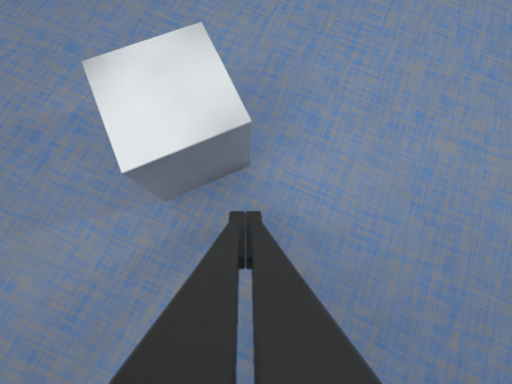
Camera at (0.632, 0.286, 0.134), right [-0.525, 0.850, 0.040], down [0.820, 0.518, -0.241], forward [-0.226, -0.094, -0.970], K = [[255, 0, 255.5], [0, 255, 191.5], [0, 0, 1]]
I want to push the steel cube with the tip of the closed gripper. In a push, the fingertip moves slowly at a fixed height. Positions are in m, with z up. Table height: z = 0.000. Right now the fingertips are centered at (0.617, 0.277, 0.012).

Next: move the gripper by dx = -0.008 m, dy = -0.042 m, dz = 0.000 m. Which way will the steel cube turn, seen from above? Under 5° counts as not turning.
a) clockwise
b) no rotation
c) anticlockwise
a

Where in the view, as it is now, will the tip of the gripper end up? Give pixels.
(183, 158)
